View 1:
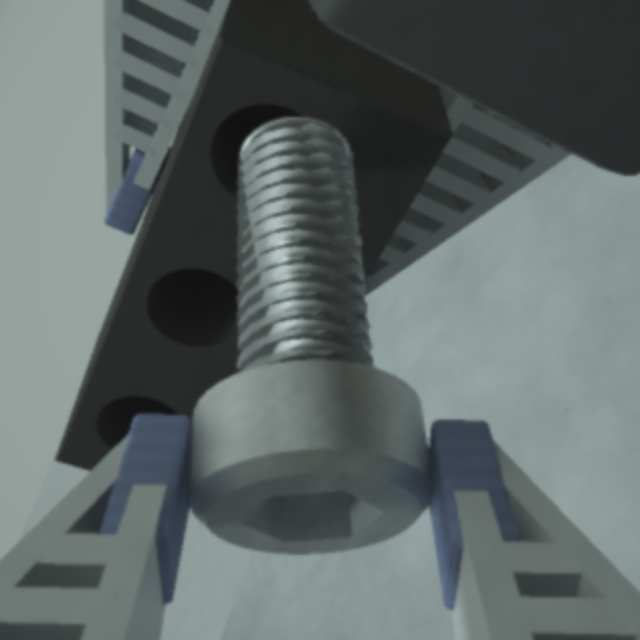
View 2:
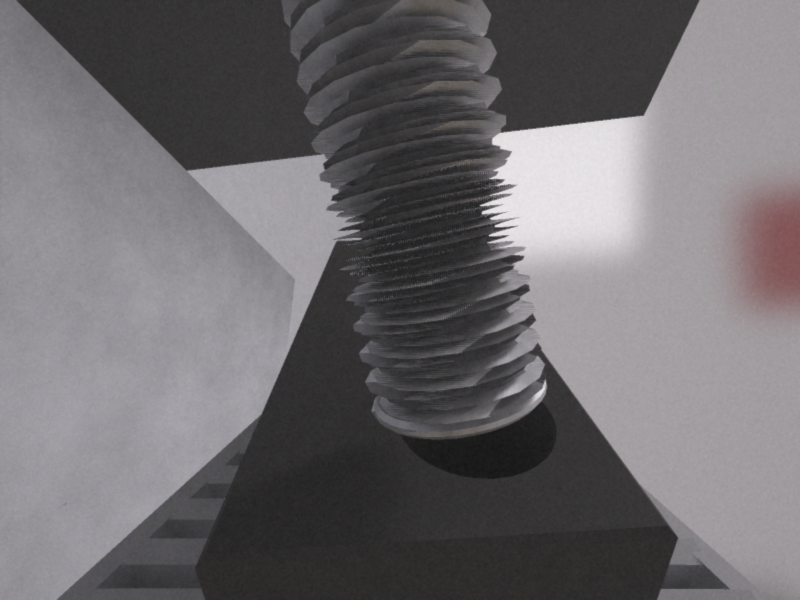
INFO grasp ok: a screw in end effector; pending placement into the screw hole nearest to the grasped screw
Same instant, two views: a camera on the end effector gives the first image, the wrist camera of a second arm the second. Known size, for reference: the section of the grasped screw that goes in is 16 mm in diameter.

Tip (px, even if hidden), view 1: [295, 156]
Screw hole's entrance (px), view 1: [266, 156]
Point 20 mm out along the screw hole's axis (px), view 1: [257, 229]
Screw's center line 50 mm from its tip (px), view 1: [312, 506]
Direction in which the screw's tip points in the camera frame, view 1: [-0.04, -0.78, 0.62]
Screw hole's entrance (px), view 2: [474, 416]
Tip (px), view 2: [458, 396]
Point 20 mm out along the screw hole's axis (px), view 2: [485, 234]
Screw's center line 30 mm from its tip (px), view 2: [391, 49]
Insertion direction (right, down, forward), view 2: [0.01, 0.93, 0.37]
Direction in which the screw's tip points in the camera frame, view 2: [0.20, 0.97, 0.14]
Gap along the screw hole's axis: 6 mm
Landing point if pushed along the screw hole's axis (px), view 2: [456, 449]
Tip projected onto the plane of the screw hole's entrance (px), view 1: [296, 137]
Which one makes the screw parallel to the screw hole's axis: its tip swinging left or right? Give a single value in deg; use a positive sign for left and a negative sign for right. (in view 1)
-5
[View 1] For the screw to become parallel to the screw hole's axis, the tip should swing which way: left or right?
Right
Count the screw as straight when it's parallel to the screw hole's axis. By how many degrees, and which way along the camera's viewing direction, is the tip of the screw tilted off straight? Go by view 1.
17° toward the camera
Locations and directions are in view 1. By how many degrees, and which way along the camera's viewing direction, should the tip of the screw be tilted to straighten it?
17° away from the camera
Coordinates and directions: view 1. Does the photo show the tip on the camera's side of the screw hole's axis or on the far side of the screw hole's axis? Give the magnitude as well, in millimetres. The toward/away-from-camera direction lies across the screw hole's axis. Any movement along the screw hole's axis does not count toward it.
Camera's side, 4 mm
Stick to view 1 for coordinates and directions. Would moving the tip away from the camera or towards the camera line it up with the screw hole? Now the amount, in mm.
Away, 4 mm
